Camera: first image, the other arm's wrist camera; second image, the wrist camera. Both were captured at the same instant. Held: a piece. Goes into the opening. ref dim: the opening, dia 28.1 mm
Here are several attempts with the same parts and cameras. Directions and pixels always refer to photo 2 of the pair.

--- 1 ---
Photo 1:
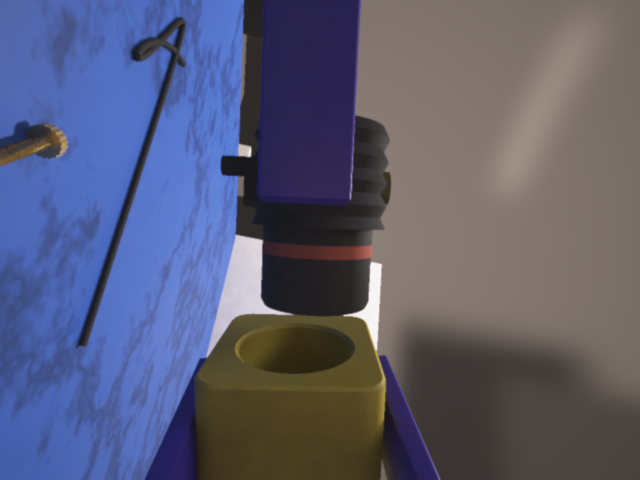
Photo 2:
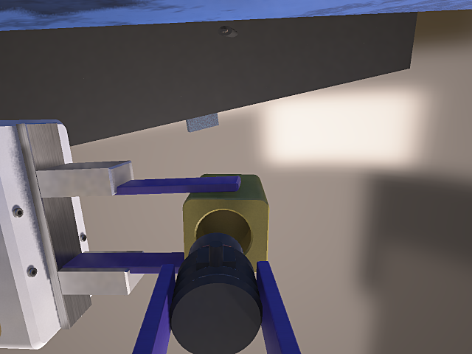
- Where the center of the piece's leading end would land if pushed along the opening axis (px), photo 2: [217, 245]
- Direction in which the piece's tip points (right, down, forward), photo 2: [-0.08, -0.24, 0.97]

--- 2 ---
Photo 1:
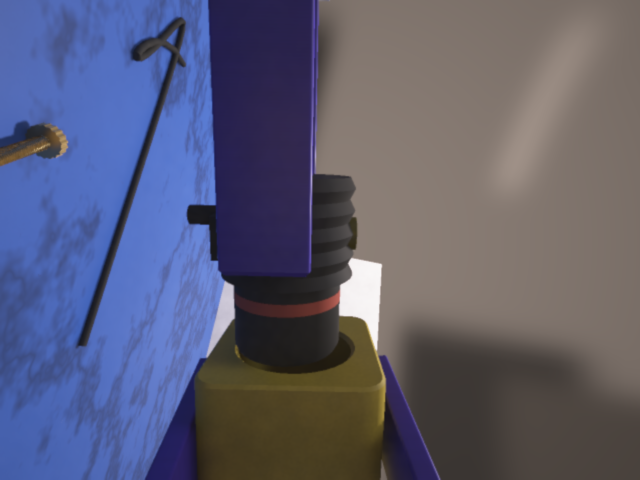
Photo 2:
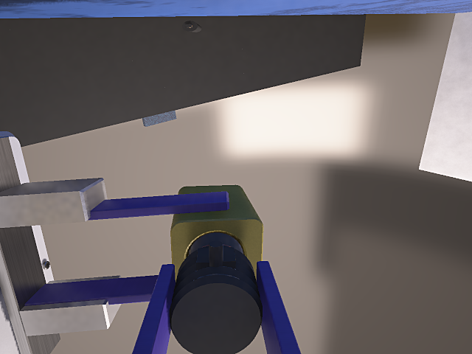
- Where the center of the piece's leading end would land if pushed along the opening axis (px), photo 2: [215, 255]
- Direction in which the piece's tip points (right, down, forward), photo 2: [-0.08, -0.24, 0.97]

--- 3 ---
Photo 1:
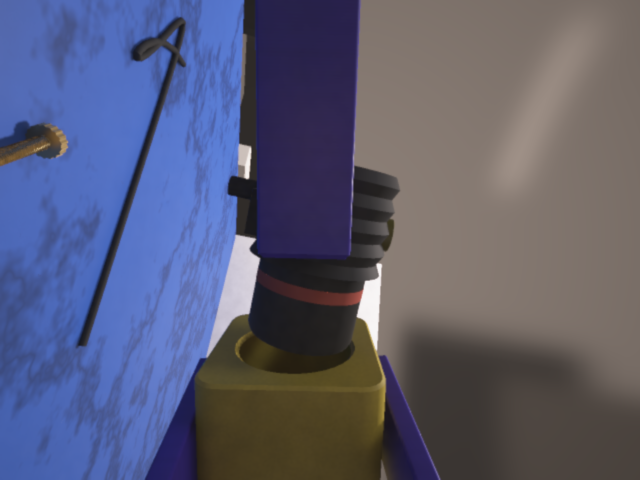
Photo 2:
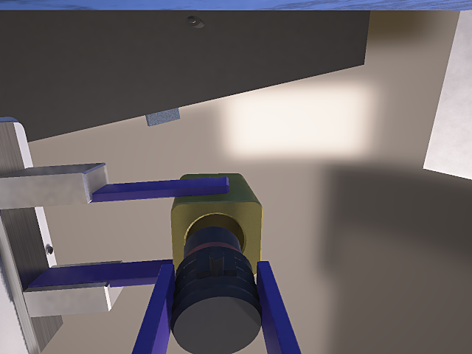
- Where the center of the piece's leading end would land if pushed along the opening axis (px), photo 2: [211, 244]
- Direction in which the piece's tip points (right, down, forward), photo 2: [-0.13, -0.42, 0.90]

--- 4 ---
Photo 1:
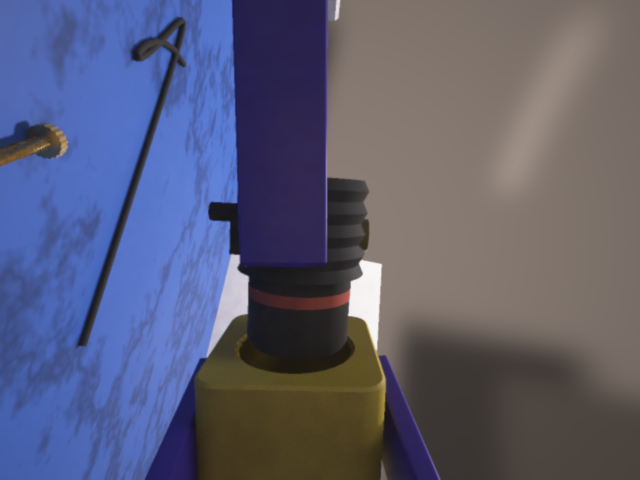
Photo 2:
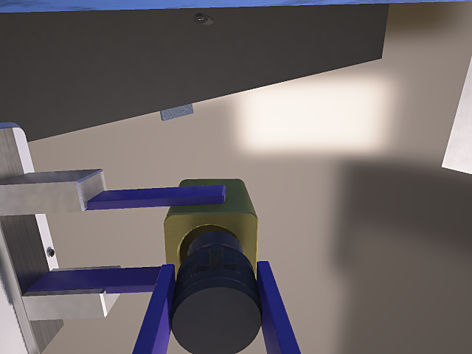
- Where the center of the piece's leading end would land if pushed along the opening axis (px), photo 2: [215, 253]
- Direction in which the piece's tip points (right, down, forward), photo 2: [-0.09, -0.30, 0.95]
